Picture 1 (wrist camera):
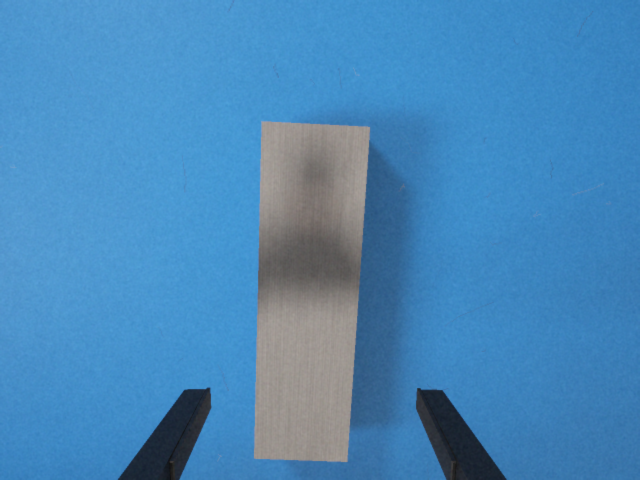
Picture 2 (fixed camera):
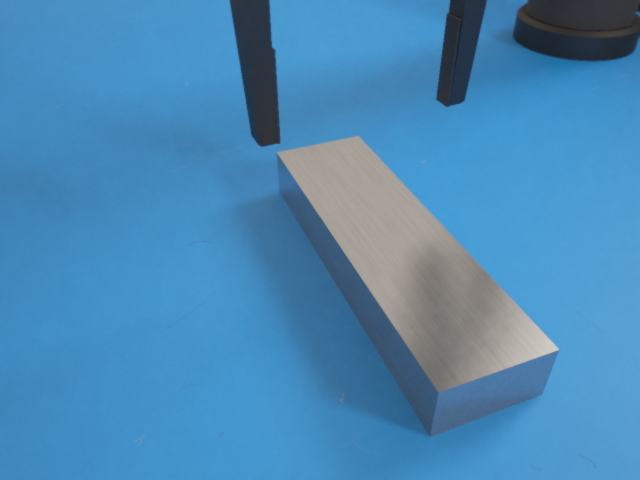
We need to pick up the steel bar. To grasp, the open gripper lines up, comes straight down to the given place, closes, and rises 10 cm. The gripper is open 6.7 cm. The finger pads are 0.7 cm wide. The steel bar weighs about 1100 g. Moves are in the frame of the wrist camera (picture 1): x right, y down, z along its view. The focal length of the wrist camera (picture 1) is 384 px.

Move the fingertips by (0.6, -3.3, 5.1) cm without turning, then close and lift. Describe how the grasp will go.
It's held firmly, and lifts cleanly.

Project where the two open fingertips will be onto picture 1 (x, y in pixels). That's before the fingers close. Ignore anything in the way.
(255, 279) and (401, 279)

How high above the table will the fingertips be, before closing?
0.5 cm

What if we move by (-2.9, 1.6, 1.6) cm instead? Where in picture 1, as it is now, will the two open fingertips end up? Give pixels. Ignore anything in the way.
(145, 423) and (327, 423)

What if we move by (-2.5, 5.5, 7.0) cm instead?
(200, 449) and (332, 449)

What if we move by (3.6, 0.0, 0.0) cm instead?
(320, 397) and (525, 398)

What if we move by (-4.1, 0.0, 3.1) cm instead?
(130, 366) and (295, 367)

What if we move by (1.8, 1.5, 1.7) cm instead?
(273, 418) and (453, 418)

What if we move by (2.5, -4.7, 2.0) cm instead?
(291, 250) and (468, 251)
